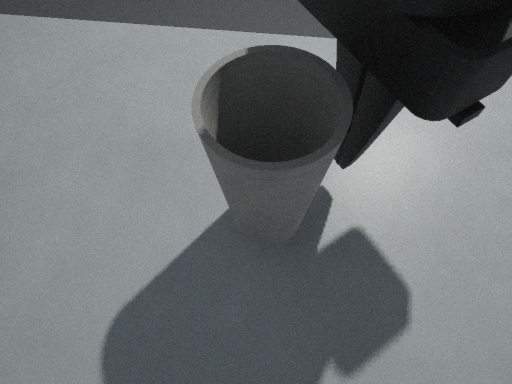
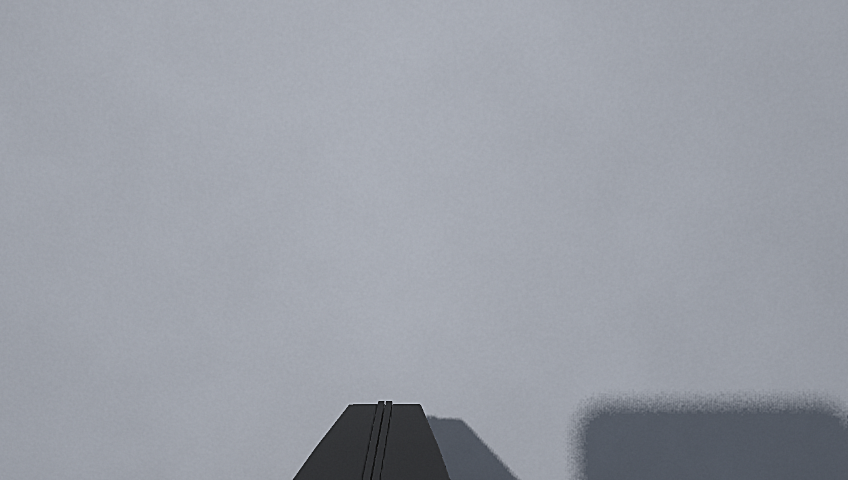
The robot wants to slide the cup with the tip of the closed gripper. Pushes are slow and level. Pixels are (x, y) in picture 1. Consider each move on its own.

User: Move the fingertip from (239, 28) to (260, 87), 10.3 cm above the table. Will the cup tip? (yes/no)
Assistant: yes

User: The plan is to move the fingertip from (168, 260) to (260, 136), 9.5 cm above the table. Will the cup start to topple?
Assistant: Yes.

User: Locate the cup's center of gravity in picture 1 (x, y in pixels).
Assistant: (269, 172)
